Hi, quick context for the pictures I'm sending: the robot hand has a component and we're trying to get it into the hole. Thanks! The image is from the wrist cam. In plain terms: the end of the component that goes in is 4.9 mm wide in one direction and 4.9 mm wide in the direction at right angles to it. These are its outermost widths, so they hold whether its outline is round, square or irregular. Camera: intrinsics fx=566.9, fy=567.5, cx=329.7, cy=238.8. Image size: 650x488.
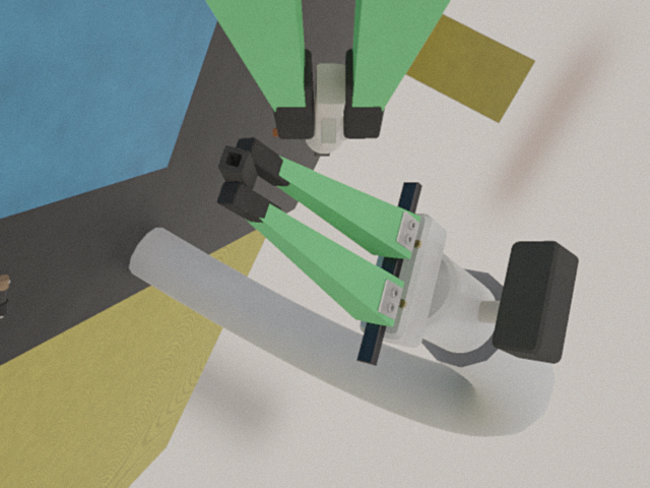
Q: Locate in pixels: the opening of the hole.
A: (233, 159)
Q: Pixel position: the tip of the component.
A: (322, 149)
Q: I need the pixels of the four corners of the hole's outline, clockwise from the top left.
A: (229, 151), (242, 154), (238, 167), (224, 164)
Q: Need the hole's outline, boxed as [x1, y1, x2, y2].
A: [224, 151, 242, 167]
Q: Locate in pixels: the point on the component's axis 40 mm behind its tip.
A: (328, 99)
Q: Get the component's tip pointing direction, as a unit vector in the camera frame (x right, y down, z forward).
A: [-0.06, 0.14, 0.99]
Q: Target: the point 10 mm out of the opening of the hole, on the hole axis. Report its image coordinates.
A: (228, 148)
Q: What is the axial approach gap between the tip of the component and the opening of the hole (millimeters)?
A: 29.8 mm
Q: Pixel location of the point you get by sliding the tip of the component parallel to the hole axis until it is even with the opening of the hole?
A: (323, 182)
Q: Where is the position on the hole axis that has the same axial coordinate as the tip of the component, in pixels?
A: (217, 123)
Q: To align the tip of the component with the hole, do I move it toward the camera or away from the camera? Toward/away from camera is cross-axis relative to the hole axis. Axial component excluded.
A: Away
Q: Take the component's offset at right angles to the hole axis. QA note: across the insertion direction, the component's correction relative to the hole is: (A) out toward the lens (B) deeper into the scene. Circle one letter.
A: B
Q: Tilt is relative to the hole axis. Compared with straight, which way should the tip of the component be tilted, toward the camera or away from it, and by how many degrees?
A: Toward the camera, 7°
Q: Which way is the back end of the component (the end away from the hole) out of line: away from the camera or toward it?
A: Toward it
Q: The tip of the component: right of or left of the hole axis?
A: Right
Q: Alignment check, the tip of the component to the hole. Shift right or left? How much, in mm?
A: Left, 29.6 mm
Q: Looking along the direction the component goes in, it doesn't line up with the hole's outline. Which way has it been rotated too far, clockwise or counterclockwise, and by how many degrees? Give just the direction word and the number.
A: counterclockwise 16
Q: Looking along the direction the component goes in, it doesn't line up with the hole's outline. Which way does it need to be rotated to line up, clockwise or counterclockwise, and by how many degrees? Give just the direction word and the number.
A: clockwise 16
